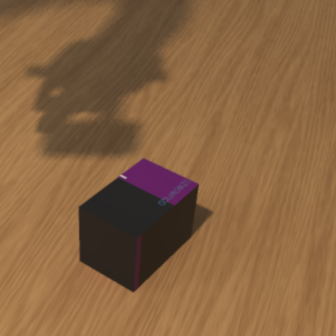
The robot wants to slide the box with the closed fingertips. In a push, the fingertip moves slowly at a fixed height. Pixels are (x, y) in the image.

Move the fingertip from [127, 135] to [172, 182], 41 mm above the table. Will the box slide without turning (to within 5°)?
No
